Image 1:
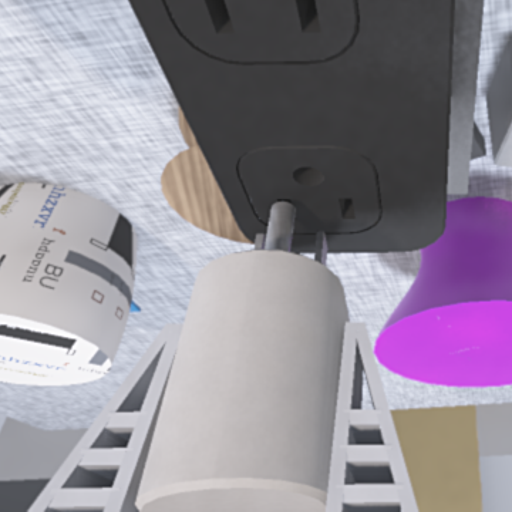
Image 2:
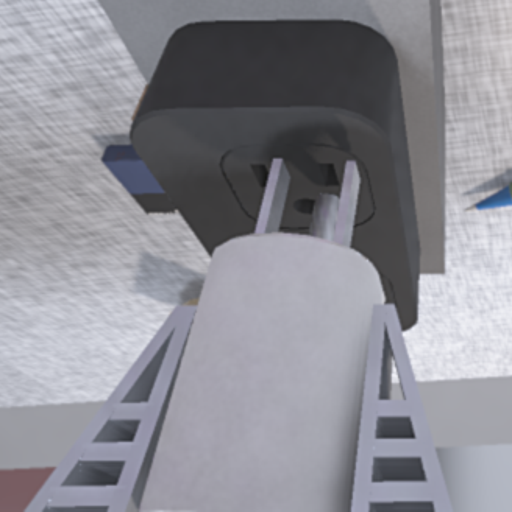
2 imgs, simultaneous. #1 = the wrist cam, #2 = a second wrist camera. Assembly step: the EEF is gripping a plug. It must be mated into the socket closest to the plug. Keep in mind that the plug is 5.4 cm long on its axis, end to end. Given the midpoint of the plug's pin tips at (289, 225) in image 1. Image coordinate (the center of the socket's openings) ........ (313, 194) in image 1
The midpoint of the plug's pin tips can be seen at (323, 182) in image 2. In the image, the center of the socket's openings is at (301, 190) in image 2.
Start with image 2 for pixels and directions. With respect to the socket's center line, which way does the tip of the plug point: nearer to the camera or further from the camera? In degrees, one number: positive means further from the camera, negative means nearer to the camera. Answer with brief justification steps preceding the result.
Tip at (323, 182)
50 mm back along its center line: (264, 494)
If it were straight, that would be at (274, 491)
The difference has a component of 5.3 px further from the camera
At about 1.24 px/mm, that's 5.3 / 1.24 = 4.3 mm
Its back end leans asin(4.3 / 50) = 5° that way, so its tip points nearer to the camera
Final answer: -5
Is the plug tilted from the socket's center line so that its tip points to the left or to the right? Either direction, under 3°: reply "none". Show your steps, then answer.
Tip at (323, 182)
50 mm back along its center line: (264, 494)
If it were straight, that would be at (274, 491)
The difference has a component of 9.1 px to the left
At about 7.63 px/mm, that's 9.1 / 7.63 = 1.2 mm
Its back end leans asin(1.2 / 50) = 1° that way, so its tip points to the right
Final answer: none
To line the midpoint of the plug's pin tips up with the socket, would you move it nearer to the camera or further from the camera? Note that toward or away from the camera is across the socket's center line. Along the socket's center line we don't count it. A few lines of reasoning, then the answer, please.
Image 2: tip at (323, 182), socket at (301, 190)
Image 1: tip at (289, 225), socket at (313, 194)
Let g be the gap along the axis, d the offset away from image 2's camera, and s the offset to the right in image 2
s ≈ 3.7 mm
In image 2 it looks -2.1 mm out along the axis: 0.84 g + 0.54 d - 0.01 s = -2.1
In image 1 it looks 7.1 mm out along the axis: 0.81 g - 0.59 d - 0.02 s = 7.1
Solving: g = 2.8 mm, d = -8.2 mm
Final answer: Further
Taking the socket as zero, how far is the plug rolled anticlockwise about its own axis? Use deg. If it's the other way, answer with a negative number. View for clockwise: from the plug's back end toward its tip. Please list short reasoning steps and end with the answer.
Across its tip, its midline runs from (285, 180) to (361, 183)
Matched to the socket, that would run from (285, 181) to (361, 183)
So it's rolled about 1° clockwise
Final answer: -1
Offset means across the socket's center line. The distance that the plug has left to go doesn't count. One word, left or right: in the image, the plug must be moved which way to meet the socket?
left
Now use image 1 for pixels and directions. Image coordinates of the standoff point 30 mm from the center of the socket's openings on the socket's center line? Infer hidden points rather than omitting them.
(292, 336)
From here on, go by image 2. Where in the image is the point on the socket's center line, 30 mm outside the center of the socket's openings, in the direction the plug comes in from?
(273, 341)
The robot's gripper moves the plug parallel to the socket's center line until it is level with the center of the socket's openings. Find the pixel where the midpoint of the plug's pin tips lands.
(325, 169)
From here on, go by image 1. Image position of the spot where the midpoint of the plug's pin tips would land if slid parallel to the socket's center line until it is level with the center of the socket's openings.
(290, 214)
